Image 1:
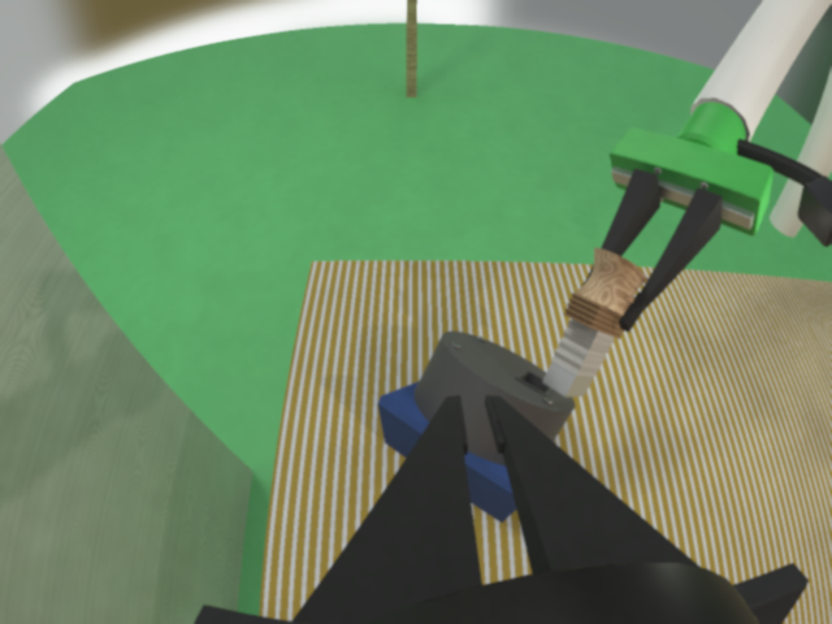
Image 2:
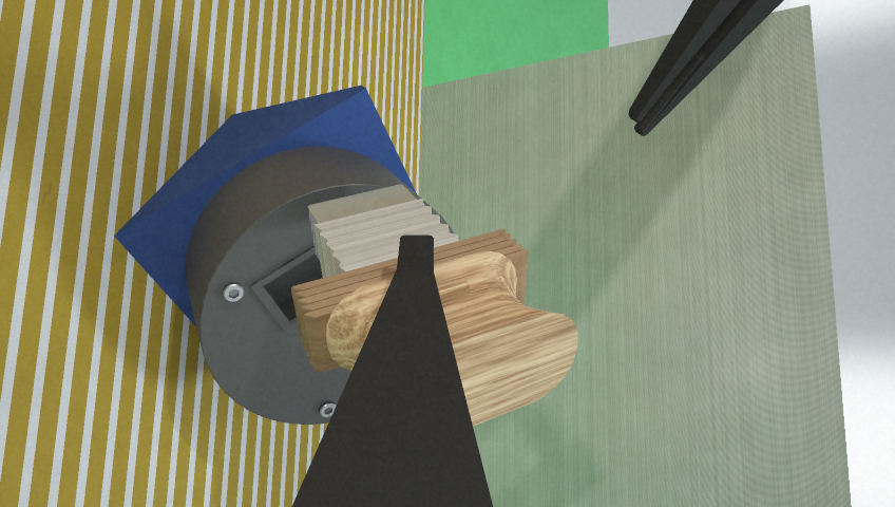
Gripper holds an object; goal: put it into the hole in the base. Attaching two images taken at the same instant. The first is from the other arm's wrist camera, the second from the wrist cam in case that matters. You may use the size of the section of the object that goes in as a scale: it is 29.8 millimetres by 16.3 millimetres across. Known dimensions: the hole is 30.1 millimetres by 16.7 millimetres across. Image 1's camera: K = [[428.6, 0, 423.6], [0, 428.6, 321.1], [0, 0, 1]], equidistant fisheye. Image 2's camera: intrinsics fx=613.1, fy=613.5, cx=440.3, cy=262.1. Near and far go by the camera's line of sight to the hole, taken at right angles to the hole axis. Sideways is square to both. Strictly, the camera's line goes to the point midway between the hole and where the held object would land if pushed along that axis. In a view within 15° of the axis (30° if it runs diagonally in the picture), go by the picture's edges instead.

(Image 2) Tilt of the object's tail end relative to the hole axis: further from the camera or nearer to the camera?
Further
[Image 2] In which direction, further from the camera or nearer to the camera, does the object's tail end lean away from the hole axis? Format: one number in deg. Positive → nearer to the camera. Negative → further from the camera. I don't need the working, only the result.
-3
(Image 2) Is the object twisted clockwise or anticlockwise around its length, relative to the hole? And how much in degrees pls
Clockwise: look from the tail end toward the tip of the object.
Clockwise, 20 degrees
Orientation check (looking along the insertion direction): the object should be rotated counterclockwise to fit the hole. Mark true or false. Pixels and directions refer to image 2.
True
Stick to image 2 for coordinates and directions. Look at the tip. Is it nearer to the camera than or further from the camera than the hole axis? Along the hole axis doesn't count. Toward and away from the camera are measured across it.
Nearer
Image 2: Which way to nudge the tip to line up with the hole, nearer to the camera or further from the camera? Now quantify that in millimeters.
Further, 16.0 mm
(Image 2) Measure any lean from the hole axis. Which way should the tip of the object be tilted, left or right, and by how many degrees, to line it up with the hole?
Left, 2 degrees
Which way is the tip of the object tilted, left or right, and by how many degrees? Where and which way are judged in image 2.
Right, 2 degrees
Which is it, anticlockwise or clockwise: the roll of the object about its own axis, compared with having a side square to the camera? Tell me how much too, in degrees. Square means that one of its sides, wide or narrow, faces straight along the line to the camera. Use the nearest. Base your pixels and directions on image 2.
Clockwise, 26 degrees
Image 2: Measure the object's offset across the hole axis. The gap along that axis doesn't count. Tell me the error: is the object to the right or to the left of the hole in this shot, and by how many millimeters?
To the right, 22.1 millimeters
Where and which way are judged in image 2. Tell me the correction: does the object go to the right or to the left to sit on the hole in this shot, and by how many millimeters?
To the left, 22.1 millimeters
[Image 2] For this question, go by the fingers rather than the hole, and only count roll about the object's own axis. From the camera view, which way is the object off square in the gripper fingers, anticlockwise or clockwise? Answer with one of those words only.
anticlockwise
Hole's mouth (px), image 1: (537, 381)
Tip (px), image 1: (563, 390)
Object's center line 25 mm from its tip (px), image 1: (583, 350)
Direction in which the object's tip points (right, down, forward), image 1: [-0.39, 0.90, 0.18]
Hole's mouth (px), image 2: (317, 280)
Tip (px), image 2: (357, 216)
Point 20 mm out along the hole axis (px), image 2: (335, 311)
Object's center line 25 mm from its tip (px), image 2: (387, 257)
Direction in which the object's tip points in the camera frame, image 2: [-0.43, -0.50, 0.75]
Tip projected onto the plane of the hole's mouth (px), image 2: (348, 206)
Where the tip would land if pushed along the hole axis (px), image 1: (556, 402)
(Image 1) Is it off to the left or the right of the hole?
right
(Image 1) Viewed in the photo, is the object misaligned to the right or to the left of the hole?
Right
